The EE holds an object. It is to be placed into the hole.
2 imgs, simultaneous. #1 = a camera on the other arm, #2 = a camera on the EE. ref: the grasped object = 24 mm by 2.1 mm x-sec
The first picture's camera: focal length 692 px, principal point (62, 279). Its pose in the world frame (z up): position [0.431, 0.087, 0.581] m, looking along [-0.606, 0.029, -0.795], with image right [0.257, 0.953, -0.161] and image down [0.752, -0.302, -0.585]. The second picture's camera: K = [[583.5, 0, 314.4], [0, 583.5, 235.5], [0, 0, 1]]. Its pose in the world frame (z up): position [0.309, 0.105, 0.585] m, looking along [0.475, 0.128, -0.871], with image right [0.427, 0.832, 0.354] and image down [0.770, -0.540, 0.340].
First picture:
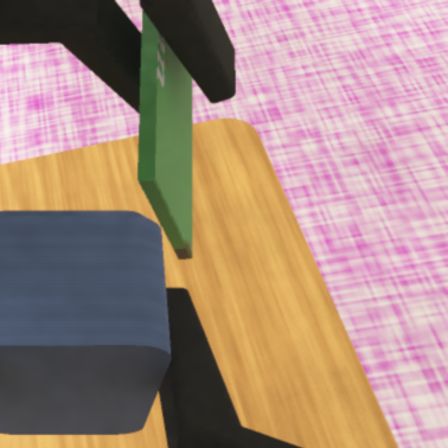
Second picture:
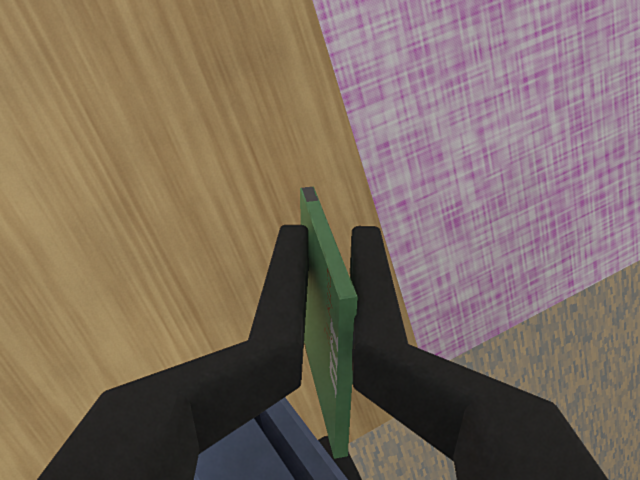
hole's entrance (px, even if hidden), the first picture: (101, 272)
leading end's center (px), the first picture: (168, 224)
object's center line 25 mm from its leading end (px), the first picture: (170, 66)
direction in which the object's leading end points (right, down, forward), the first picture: [-0.07, 0.93, -0.36]
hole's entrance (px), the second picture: (281, 446)
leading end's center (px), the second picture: (323, 392)
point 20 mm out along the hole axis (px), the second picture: (262, 360)
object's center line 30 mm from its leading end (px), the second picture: (325, 246)
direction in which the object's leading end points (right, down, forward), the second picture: [0.00, 0.80, 0.60]
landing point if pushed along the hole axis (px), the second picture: (327, 420)
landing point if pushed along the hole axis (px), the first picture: (171, 271)
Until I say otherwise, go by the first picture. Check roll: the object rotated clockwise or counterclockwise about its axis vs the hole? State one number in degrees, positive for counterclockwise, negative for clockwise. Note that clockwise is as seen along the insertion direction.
-20
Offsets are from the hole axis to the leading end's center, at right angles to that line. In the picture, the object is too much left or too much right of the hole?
Too much right
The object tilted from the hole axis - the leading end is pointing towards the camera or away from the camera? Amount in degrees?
away, 5 deg
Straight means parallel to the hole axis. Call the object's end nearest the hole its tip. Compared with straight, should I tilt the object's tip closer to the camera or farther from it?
Closer to the camera.
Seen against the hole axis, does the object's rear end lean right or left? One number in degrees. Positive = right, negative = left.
4
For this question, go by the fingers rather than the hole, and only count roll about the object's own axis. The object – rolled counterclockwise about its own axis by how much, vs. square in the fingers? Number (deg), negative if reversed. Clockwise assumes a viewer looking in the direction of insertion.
14
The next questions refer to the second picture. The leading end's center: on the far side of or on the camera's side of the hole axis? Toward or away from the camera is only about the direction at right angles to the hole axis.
far side
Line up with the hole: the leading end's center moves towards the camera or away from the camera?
towards
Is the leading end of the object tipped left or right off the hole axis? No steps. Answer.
left
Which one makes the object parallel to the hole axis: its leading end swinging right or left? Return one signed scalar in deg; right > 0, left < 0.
6
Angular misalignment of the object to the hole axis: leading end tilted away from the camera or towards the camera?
away
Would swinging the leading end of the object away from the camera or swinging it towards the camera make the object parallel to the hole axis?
towards
